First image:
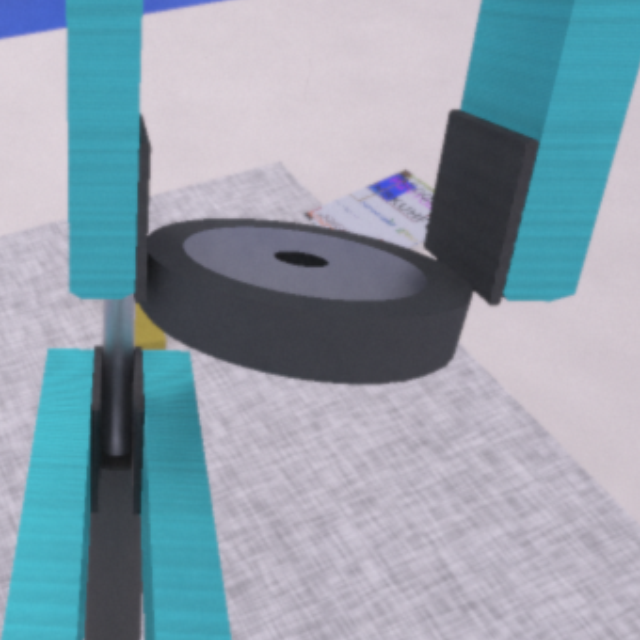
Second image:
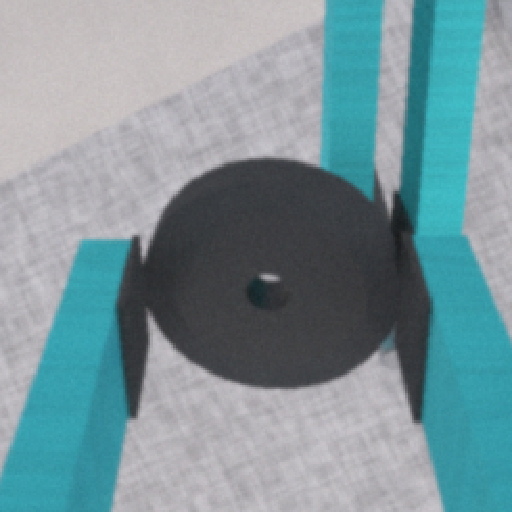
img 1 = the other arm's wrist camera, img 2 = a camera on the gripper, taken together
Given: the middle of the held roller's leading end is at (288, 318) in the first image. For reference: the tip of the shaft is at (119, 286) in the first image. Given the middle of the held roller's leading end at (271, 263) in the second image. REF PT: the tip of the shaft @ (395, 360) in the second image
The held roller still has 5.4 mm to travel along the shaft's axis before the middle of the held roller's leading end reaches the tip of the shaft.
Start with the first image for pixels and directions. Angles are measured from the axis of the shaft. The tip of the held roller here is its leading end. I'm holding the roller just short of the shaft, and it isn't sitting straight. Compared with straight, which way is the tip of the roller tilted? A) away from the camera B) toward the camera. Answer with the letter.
B

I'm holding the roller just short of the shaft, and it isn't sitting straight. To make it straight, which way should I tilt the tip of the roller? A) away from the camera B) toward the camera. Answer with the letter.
A

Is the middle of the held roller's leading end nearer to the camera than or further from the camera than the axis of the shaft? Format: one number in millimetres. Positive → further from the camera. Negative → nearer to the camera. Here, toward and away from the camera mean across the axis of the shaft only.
-23.1

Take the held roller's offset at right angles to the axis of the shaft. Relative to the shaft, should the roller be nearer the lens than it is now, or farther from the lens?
Farther

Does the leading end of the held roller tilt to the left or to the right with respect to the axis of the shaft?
Left

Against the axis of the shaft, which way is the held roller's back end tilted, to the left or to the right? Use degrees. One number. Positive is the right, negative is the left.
5
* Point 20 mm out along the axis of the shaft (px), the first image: (121, 177)
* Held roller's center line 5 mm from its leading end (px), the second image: (269, 279)
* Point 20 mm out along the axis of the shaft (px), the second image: (411, 431)
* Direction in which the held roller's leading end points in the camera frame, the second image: [0.19, -0.51, 0.84]
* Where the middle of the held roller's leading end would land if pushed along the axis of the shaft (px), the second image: (271, 247)
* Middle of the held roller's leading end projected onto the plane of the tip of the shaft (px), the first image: (284, 351)
